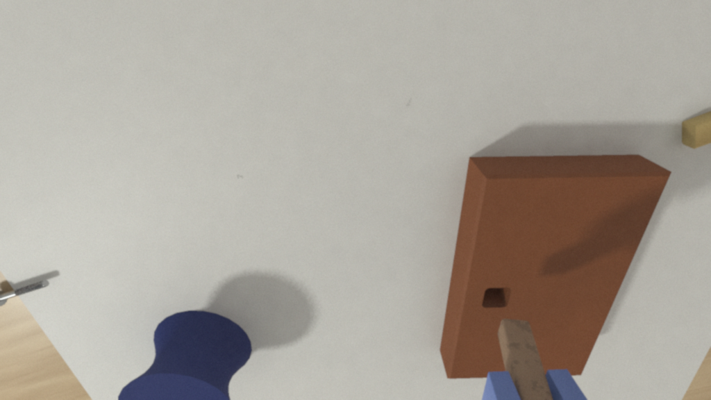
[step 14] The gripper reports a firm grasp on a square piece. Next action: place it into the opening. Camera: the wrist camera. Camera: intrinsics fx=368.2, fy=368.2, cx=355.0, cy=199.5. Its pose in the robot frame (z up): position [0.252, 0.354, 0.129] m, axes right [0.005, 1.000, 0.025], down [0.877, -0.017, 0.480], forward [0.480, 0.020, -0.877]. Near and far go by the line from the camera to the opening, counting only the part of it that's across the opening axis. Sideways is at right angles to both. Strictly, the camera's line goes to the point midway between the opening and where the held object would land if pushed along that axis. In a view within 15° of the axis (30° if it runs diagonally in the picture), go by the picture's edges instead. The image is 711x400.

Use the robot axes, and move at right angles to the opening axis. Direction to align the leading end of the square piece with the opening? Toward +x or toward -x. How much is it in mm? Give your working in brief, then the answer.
Move to the right ≈ -0.5 mm, along [-0.49, 0.87, 0.00]
Move further from the camera ≈ 3.4 mm, along [0.87, 0.49, 0.00]
x: -0.5 × -0.49 + 3.4 × 0.87 = 3.2 mm
Final answer: 3.2 mm +x
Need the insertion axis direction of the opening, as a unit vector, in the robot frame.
[0.00, 0.00, -1.00]
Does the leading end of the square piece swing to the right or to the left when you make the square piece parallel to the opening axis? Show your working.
Leading end at (512, 327)
20 mm back along its center line: (526, 379)
If it were straight, that would be at (538, 376)
The difference has a component of 11.8 px to the left
At about 3.26 px/mm, that's 11.8 / 3.26 = 3.6 mm
Its tail end leans asin(3.6 / 20) = 10° that way, so its leading end points to the right
Final answer: Left
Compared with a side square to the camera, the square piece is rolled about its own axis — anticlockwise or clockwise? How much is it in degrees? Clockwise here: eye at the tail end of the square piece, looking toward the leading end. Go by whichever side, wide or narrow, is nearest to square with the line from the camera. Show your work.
Across its leading end, its midline runs from (500, 326) to (525, 328)
Square to the camera, that would run from (500, 328) to (525, 325)
So it's rolled about 21° clockwise
Final answer: 21° clockwise
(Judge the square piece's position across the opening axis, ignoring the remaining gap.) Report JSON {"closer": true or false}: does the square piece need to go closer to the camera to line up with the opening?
{"closer": false}
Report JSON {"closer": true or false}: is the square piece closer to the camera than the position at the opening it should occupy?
{"closer": true}
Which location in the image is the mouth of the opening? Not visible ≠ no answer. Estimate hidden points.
(496, 297)
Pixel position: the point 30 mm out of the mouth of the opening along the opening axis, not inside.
(528, 361)
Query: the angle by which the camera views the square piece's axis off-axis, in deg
52
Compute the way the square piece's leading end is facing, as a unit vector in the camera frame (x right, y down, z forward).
[0.14, -0.55, 0.83]
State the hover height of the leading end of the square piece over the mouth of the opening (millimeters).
18.2
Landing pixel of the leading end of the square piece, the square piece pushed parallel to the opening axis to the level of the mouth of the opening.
(494, 292)
